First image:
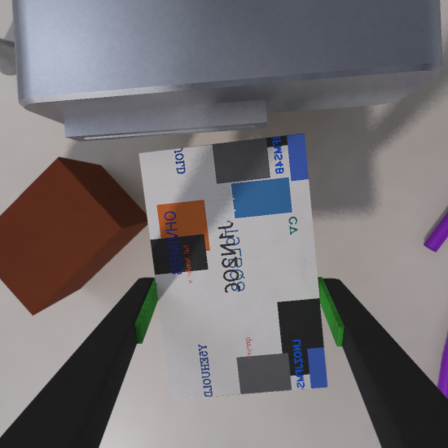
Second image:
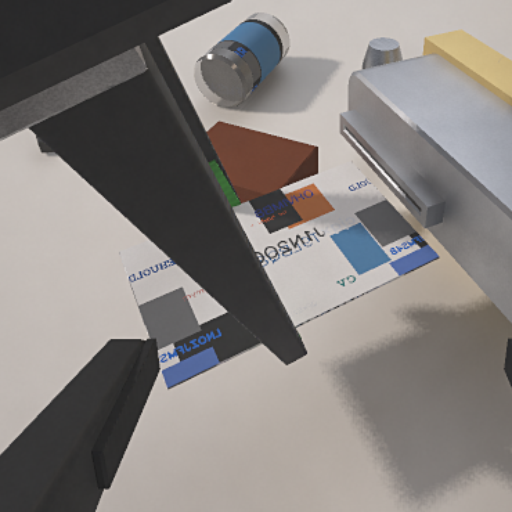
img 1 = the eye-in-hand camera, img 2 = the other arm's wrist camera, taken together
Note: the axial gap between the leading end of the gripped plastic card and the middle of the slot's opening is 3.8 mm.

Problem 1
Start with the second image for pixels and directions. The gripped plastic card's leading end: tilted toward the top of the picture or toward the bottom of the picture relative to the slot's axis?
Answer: Up

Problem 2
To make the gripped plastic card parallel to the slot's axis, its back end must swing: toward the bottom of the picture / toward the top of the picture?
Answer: Up

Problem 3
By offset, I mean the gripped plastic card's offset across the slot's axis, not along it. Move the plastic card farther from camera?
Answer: Yes

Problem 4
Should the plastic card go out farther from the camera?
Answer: Yes

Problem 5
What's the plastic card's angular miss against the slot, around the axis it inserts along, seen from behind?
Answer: 2.0 degrees clockwise

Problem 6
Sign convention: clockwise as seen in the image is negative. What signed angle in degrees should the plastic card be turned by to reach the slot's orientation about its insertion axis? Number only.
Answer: 2.0
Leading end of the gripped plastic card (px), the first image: [220, 143]
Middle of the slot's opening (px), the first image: [167, 132]
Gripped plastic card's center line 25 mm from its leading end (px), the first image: [229, 219]
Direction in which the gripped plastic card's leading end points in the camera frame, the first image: [-0.11, -0.99, -0.08]
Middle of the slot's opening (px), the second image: [378, 165]
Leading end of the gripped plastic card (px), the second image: [391, 204]
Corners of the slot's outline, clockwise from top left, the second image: [344, 126], [419, 207], [418, 212], [344, 130]
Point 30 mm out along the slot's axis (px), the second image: [300, 188]
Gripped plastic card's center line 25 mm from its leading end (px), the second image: [326, 233]
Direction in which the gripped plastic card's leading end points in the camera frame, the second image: [0.88, -0.35, 0.33]
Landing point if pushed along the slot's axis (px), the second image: [401, 201]
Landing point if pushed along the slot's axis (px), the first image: [219, 131]

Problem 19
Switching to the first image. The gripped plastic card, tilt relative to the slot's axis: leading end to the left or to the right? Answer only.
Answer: Left

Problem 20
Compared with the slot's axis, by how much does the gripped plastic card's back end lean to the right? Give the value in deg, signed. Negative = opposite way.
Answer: 3.5

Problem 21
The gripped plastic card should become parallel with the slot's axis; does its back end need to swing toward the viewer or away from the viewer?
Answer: Toward

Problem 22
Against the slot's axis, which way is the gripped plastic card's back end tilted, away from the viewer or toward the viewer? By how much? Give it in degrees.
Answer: 3.6° away
